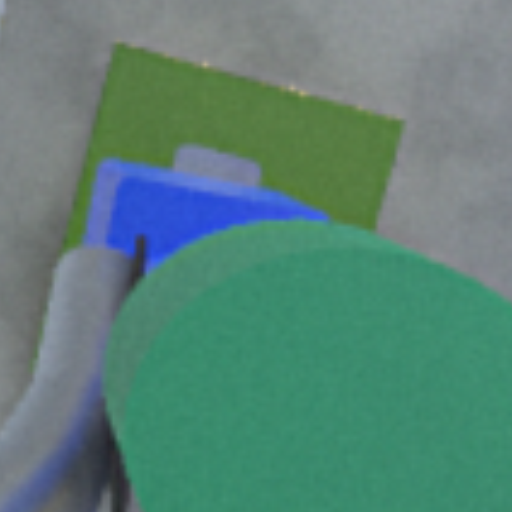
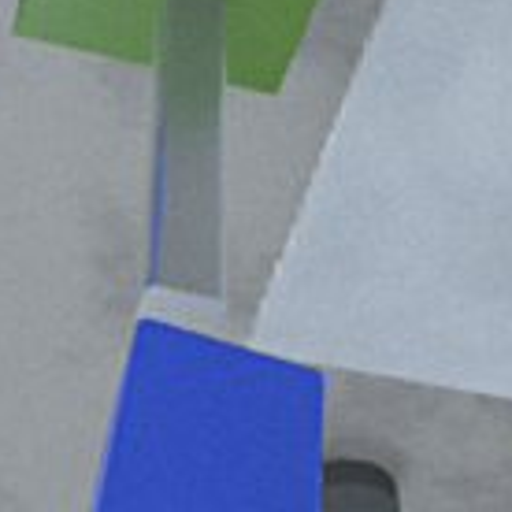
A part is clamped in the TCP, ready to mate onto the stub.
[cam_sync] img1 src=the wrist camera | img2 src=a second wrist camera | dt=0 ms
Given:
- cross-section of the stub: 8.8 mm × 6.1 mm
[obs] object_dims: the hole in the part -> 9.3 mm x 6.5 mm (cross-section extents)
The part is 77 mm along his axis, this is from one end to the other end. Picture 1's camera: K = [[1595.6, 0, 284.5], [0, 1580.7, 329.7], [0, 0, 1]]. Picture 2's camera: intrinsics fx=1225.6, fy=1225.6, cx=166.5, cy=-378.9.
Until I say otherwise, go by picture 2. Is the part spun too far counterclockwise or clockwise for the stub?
Counterclockwise
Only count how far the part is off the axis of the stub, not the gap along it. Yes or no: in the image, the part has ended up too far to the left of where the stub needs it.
No
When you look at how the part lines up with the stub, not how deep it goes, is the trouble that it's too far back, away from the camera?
No
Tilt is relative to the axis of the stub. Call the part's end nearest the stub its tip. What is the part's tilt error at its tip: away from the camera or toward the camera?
The tip is off by 3° away from the camera.
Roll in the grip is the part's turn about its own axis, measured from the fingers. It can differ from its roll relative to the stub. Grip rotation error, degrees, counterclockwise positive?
-10°
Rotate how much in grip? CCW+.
+10°
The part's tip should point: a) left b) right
a
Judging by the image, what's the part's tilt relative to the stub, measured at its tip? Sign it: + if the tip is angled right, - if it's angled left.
7°
